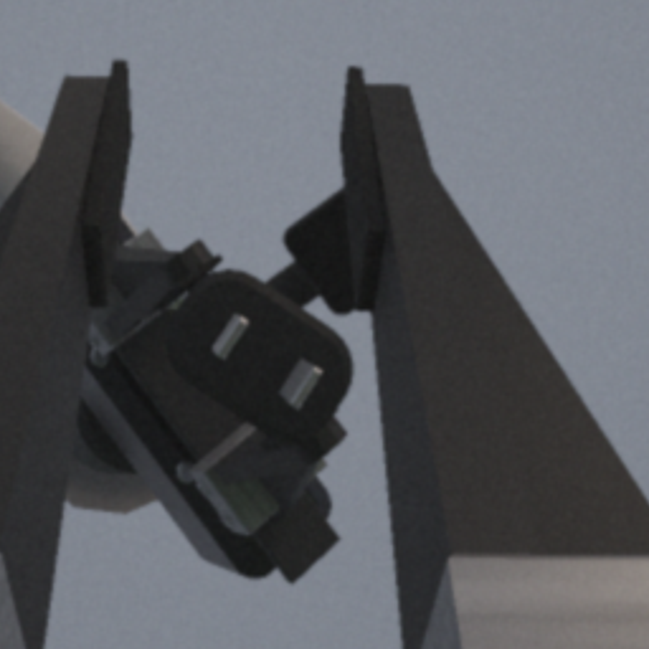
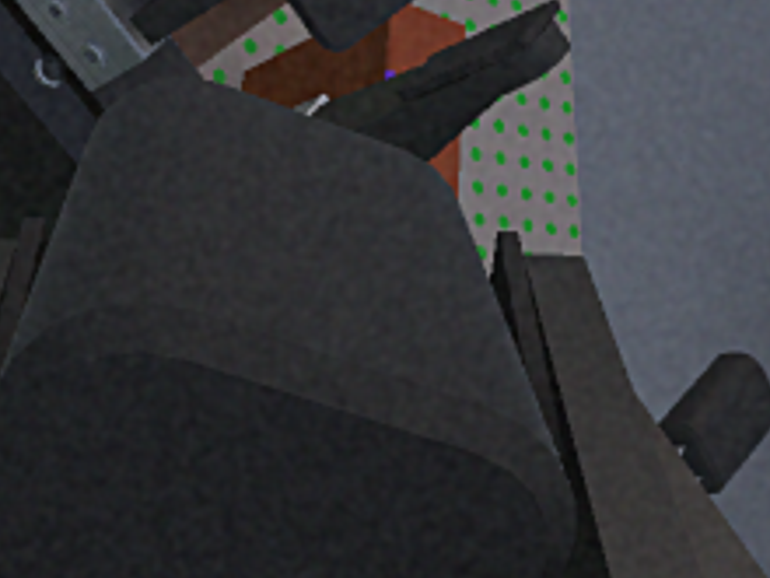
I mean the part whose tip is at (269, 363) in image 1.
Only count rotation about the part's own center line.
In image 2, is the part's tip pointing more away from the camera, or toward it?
Away
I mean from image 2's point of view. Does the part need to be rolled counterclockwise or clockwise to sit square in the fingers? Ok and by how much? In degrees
18.8° counterclockwise
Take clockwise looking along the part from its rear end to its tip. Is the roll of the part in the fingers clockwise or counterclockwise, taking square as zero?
Clockwise
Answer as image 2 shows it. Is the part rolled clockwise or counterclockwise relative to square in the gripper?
Clockwise
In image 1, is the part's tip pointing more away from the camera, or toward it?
Toward
